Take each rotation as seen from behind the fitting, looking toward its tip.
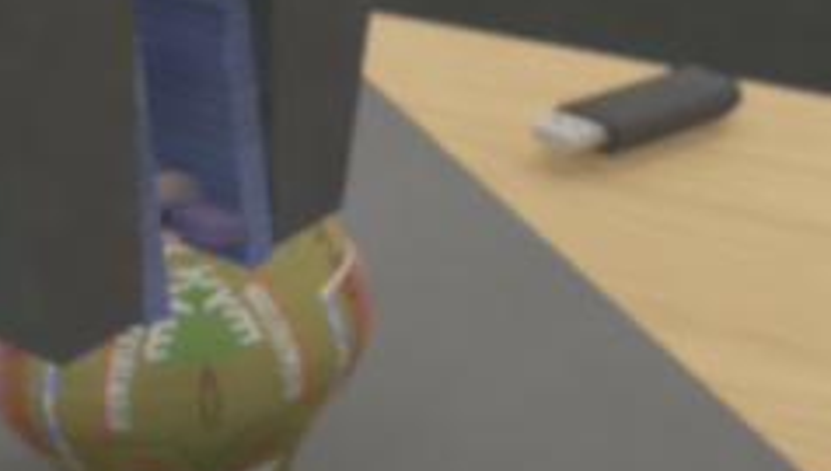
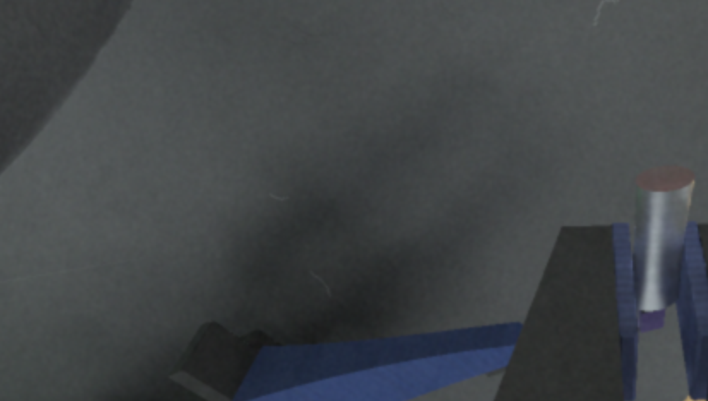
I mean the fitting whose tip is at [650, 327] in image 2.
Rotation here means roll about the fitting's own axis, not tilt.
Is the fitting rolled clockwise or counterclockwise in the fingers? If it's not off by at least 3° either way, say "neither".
counterclockwise
